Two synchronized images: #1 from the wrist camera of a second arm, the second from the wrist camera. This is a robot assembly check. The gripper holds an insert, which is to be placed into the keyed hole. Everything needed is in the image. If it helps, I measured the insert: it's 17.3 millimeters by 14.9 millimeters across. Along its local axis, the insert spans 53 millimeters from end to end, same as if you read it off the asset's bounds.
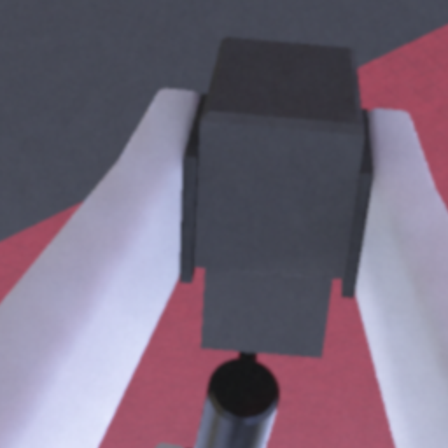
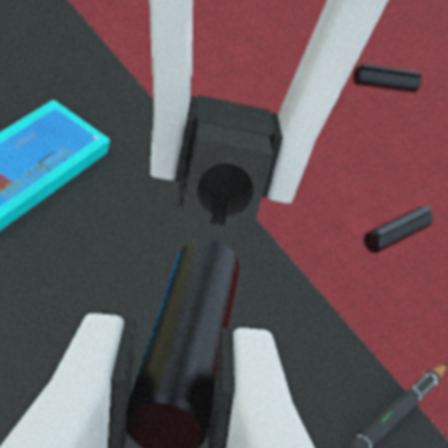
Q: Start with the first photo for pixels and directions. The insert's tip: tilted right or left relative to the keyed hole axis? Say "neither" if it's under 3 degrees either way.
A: Right
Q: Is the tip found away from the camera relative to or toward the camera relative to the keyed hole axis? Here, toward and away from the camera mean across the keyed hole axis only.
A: Away
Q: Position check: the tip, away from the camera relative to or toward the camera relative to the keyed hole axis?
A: Away
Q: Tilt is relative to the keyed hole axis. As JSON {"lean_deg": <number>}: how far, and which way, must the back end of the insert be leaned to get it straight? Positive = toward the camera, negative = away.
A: {"lean_deg": 9}
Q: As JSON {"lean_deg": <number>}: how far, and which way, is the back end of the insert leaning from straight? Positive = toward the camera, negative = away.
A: {"lean_deg": -9}
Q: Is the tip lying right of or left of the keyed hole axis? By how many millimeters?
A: Left, 2.5 mm
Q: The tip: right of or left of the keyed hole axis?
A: Left
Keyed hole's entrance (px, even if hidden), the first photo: (265,300)
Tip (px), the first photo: (244,387)
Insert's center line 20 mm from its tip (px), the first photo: (231,441)
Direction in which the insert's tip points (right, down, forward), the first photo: [0.19, -0.81, -0.55]
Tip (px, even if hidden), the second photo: (208,264)
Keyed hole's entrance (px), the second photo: (225,190)
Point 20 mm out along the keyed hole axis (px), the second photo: (225,219)
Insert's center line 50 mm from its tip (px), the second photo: (167,418)
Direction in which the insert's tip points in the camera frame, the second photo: [0.15, -0.55, 0.82]
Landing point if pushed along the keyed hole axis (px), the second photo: (209,216)
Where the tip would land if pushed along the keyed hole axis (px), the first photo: (254,269)
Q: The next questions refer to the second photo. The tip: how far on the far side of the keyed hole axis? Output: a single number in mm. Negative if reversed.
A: 7.2
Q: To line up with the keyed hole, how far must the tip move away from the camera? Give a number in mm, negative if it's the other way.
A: -7.2
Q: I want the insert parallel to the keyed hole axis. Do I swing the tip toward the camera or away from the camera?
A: Away
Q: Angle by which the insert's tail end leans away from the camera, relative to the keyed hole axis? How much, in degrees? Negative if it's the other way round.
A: 7
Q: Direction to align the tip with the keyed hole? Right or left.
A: Right
